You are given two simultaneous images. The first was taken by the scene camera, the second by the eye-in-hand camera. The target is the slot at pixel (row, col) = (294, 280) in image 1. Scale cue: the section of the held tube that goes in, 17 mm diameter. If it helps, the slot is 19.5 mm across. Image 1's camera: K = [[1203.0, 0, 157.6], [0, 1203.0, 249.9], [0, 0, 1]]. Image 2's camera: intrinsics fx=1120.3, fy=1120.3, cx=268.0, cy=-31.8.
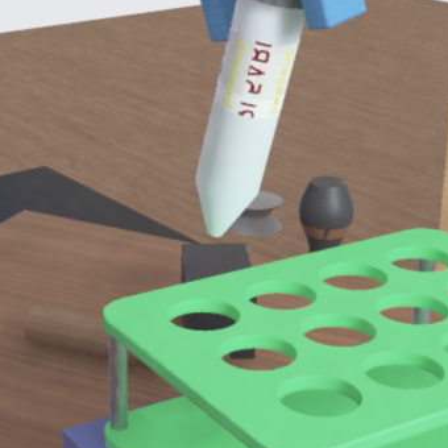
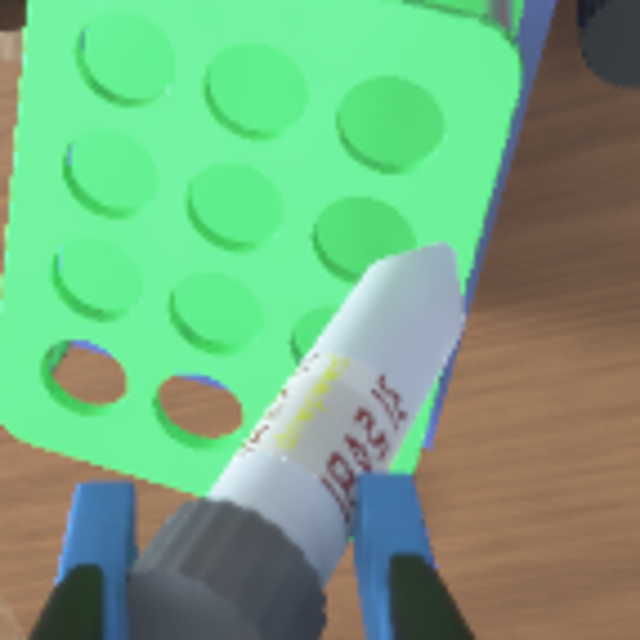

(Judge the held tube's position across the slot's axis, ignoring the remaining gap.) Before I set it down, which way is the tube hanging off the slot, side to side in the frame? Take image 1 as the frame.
Left
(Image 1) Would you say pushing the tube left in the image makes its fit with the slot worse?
Yes
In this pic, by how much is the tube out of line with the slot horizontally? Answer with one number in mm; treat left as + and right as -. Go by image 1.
+18.4 mm
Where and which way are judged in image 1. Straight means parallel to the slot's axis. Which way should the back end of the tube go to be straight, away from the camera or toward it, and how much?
Away from the camera, 10 degrees.
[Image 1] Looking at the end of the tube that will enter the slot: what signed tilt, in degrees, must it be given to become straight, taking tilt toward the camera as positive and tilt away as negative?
10°
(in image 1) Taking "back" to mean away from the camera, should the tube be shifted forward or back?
forward
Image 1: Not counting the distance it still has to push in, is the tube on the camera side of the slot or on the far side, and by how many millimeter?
On the far side, 3.6 mm.
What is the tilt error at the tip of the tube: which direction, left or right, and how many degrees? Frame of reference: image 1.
Left, 11°
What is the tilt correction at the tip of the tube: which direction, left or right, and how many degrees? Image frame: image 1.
Right, 11°
